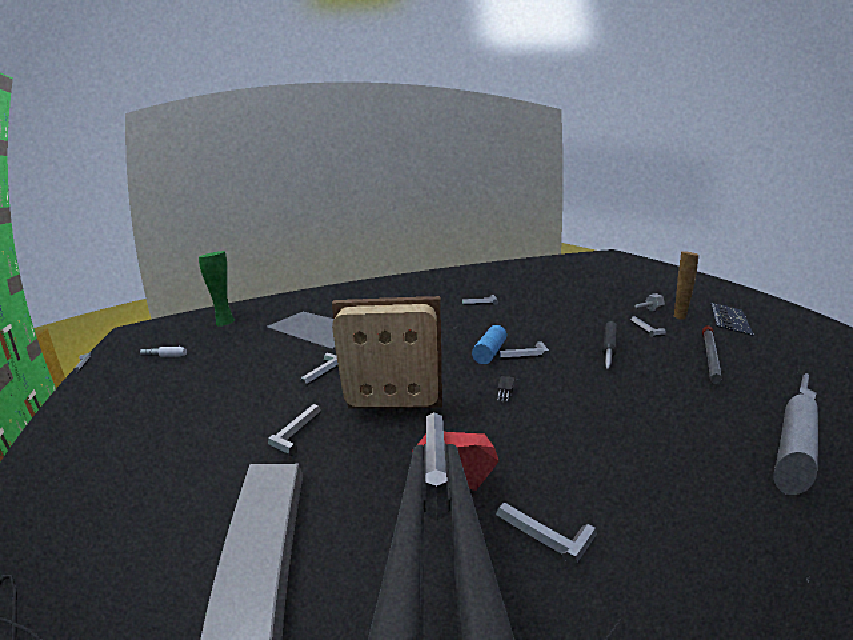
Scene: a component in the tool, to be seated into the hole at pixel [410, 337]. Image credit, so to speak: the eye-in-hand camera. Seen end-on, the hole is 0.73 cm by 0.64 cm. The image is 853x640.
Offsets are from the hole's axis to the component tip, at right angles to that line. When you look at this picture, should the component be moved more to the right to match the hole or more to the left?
left
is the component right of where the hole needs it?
yes
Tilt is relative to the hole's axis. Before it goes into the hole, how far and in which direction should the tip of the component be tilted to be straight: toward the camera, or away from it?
3° toward the camera
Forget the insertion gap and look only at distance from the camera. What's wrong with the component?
Too far from the camera.
